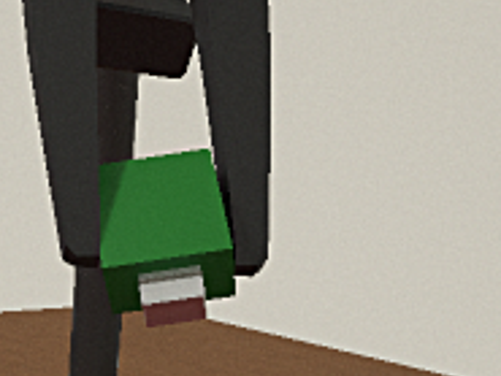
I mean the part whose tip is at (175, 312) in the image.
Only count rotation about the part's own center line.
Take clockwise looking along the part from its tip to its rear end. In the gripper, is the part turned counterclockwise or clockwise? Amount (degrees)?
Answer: counterclockwise, 18°
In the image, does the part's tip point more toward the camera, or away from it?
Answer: toward
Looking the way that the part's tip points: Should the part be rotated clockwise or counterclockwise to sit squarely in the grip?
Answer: counterclockwise
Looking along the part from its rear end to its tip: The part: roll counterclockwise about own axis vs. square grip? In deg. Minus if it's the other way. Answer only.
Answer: -18
